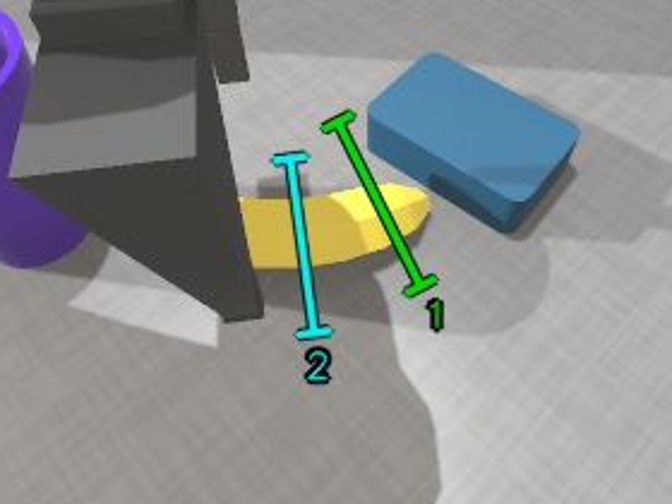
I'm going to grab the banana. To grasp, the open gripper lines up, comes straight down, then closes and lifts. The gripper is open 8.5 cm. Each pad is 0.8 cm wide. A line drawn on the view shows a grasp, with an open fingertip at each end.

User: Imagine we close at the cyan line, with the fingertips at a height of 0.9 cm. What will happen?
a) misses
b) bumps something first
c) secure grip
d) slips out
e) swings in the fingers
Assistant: c
